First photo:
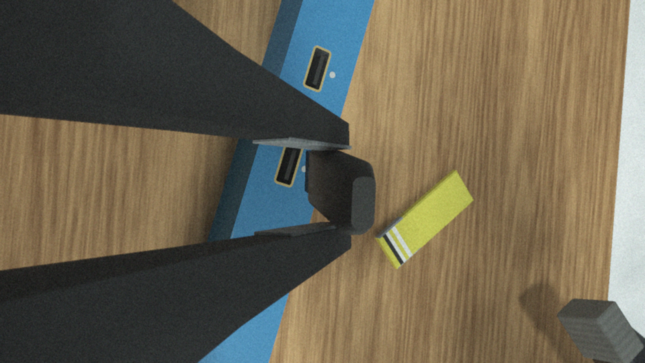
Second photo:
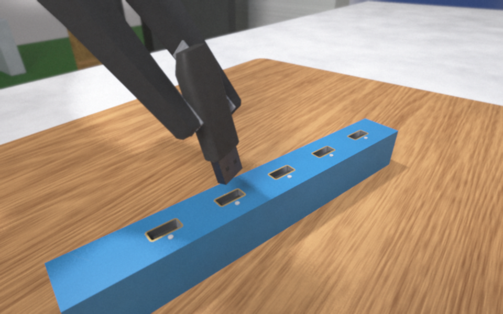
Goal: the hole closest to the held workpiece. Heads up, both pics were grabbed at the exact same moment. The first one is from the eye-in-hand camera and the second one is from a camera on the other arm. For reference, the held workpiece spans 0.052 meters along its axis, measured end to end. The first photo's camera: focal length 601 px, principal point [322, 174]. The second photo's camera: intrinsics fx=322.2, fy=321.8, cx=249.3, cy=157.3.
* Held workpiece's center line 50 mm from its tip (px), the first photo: [361, 201]
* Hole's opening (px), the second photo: [230, 197]
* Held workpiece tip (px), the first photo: [312, 170]
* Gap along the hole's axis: 13 mm
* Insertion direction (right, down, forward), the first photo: [-0.41, -0.02, 0.91]
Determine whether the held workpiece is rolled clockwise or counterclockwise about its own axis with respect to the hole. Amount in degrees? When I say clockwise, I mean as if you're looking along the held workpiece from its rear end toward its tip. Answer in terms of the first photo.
Counterclockwise, 18°
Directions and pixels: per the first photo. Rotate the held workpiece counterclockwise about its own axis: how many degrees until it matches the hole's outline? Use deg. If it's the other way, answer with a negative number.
-18
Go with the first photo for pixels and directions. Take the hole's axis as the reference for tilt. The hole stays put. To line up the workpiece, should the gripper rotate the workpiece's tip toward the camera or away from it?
Rotate the tip 11° toward the camera.
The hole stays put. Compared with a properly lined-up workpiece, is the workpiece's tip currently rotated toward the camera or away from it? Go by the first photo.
The tip is rotated 11° away from the camera.
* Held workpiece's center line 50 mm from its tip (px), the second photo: [192, 54]
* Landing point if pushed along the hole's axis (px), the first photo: [295, 170]
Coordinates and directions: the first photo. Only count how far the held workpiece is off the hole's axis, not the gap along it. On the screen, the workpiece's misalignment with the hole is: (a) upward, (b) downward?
(b) downward
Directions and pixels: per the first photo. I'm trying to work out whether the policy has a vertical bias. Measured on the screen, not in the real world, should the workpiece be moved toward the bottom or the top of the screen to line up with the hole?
Top
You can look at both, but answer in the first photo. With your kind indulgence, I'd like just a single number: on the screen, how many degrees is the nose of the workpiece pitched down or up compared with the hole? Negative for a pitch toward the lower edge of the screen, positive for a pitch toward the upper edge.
+7°
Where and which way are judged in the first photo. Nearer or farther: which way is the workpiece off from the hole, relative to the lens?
Farther
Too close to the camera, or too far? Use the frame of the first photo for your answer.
Too far.
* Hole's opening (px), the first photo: [288, 163]
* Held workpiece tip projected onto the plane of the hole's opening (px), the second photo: [231, 201]
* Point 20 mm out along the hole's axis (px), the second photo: [228, 158]
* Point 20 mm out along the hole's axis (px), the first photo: [314, 164]
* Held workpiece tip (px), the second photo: [230, 175]
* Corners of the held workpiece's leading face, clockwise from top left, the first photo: [305, 149], [320, 150], [319, 191], [304, 191]
